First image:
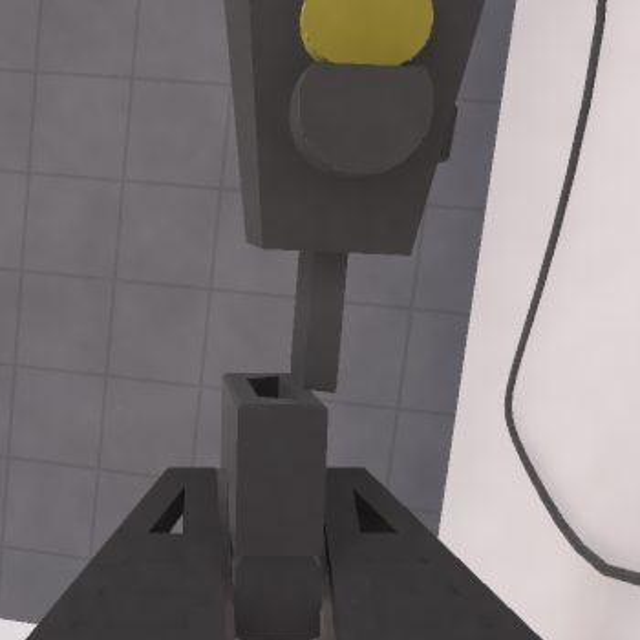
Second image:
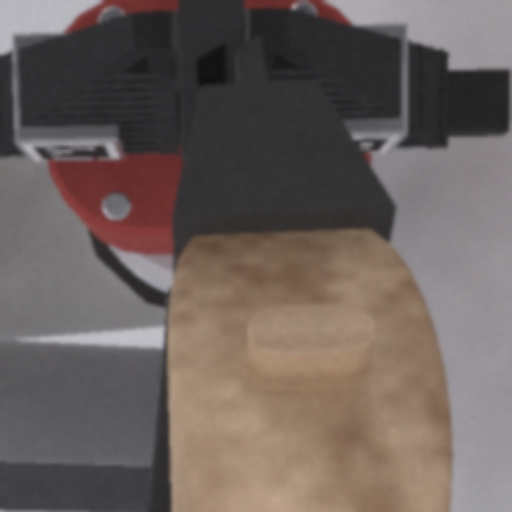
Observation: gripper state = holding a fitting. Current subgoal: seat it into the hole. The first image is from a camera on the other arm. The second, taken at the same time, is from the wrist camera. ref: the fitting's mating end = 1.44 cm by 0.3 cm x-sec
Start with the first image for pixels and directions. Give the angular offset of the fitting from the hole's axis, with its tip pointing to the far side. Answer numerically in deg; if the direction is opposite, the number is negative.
0.4
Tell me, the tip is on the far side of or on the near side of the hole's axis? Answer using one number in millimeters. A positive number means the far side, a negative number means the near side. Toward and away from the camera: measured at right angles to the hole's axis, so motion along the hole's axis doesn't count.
2.8
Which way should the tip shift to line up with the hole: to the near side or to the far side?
near side
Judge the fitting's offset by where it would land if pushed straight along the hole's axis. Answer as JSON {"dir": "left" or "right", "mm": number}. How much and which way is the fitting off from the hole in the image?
{"dir": "right", "mm": 4.1}
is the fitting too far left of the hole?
no
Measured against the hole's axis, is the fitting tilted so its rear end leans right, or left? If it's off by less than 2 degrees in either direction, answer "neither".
right
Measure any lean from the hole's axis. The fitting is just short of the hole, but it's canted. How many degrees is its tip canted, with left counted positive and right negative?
+2.6°
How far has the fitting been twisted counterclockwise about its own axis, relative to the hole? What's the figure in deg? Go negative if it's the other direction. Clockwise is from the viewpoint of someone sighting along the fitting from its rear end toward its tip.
-0.8
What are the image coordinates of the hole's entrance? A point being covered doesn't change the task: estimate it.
[270, 387]
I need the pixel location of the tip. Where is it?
[310, 381]
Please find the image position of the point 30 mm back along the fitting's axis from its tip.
[334, 78]
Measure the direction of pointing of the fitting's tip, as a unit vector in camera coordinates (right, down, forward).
[-0.04, 0.97, 0.22]
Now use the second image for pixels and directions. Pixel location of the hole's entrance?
[211, 96]
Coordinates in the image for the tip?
[246, 82]
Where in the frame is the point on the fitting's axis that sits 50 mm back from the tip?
[282, 374]
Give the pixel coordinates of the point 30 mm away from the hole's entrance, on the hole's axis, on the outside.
[215, 253]
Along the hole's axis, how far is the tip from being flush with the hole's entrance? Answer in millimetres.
0.3 mm
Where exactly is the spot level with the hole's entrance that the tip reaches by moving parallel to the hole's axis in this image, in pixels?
[246, 81]
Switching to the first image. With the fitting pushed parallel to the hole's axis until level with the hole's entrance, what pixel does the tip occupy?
[310, 383]
